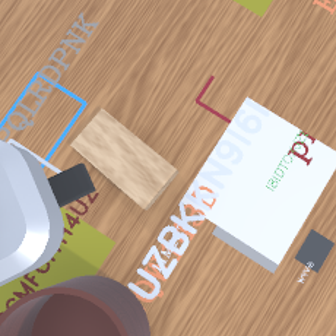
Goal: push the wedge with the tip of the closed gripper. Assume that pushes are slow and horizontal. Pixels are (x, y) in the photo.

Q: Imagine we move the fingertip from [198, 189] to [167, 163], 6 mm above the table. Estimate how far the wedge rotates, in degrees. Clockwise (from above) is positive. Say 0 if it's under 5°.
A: -16
